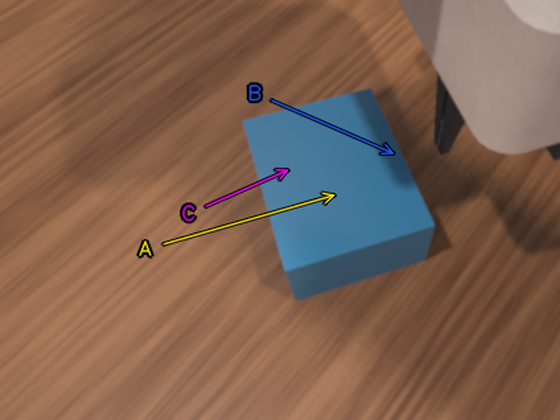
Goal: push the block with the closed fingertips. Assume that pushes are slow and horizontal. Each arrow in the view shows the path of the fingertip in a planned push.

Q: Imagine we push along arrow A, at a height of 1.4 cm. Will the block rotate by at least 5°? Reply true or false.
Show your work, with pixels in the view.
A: The push goes from (163, 244) to (333, 195).
In the view, it goes mostly right.
The center of mass is at (334, 191).
The push's line passes through the center of mass.
Pushing right, through the center of mass, slides it with almost no turn.
Answer: false
